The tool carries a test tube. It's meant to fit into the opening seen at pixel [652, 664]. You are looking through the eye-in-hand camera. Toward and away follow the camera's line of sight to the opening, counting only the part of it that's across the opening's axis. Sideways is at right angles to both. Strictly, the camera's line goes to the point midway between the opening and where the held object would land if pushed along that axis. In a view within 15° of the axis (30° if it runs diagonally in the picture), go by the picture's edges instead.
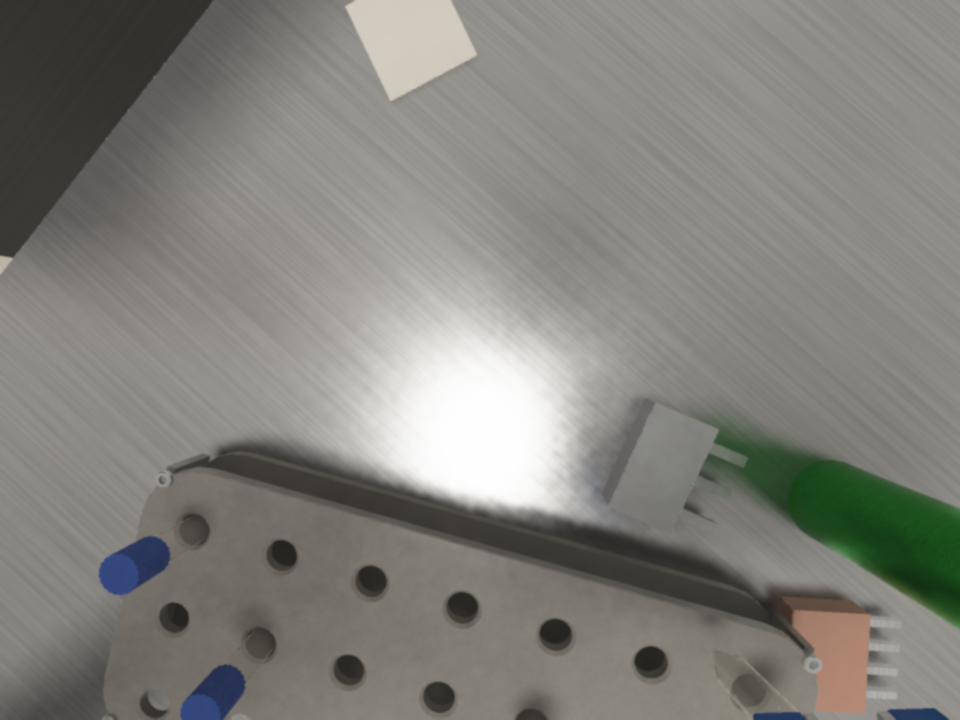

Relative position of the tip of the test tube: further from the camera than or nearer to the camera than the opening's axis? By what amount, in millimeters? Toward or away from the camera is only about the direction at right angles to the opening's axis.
Nearer, 4.1 mm
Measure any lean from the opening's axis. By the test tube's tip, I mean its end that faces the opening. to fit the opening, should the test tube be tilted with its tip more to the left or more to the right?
right
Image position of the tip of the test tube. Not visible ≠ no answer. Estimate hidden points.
x=715, y=654
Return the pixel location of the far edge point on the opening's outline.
x=659, y=679
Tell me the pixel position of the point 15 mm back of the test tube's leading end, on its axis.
x=751, y=691
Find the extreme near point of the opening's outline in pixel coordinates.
x=644, y=649
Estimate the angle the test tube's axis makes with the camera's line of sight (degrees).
42°
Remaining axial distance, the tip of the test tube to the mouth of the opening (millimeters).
12.5 mm
